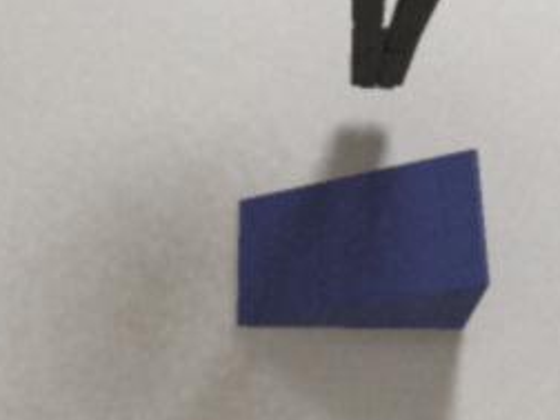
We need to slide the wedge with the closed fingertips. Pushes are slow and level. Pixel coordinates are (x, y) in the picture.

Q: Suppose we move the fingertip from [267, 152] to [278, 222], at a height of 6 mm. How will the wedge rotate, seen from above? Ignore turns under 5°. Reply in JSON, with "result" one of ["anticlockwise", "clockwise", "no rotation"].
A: {"result": "anticlockwise"}

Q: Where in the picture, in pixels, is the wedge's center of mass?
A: [385, 248]

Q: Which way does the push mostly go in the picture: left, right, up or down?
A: down
